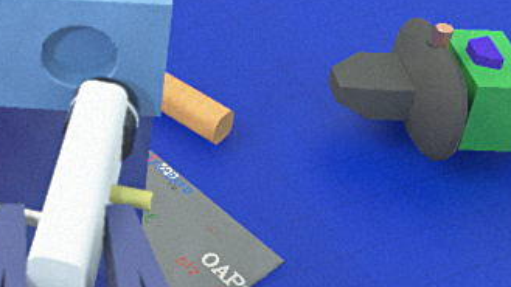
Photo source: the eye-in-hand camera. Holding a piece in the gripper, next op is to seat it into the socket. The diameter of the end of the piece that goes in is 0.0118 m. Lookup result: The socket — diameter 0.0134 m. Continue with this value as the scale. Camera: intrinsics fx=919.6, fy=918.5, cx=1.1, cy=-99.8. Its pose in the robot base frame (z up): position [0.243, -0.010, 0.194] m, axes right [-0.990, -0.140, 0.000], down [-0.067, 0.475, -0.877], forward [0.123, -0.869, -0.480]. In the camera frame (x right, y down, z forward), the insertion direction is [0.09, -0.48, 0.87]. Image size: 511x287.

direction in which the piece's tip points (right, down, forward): [0.27, -0.47, 0.84]
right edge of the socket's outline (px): [117, 58]
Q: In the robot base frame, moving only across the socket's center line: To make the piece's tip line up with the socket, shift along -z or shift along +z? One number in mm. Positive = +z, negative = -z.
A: 4.7
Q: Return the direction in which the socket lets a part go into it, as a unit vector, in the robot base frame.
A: [0.05, -1.00, 0.00]
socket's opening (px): [79, 57]
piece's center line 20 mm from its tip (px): [85, 187]
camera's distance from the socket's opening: 16.5 cm
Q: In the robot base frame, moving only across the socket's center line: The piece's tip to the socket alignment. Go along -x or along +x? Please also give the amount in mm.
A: 5.2 mm +x
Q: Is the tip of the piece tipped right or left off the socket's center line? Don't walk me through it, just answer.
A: right
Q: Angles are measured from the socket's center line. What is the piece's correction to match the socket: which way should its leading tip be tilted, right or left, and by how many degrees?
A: Left, 10 degrees
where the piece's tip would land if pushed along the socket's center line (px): [107, 80]
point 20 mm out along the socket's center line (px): [76, 137]
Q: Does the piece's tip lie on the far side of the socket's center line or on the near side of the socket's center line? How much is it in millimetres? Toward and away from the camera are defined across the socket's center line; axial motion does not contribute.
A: 4.9 mm to the far side
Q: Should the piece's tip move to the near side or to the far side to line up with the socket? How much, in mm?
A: 4.9 mm to the near side
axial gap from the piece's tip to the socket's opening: 5.9 mm
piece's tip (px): [107, 102]
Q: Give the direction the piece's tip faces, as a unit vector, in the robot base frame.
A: [-0.13, -0.99, 0.01]
